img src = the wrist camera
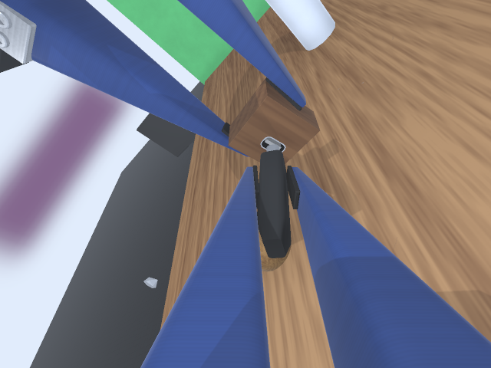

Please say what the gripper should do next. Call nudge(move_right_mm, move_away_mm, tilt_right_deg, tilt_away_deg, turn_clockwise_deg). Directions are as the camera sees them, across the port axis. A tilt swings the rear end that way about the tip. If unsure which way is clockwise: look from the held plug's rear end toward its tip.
nudge(0.0, -1.5, 4, 3, -41)

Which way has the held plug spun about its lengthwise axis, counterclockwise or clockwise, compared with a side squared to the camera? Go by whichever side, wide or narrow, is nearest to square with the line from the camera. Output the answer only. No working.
Counterclockwise

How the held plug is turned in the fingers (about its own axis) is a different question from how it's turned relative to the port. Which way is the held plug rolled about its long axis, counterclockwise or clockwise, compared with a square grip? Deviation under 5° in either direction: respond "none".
Counterclockwise

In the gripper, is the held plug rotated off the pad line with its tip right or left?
Right
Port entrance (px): [273, 145]
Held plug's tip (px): [274, 153]
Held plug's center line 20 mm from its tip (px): [274, 183]
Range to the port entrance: 12.1 cm
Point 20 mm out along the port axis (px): [276, 176]
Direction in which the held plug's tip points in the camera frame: [0.09, -0.68, 0.73]
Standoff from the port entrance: 3.8 mm
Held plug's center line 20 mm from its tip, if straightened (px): [278, 185]
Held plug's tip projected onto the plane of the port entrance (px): [273, 148]
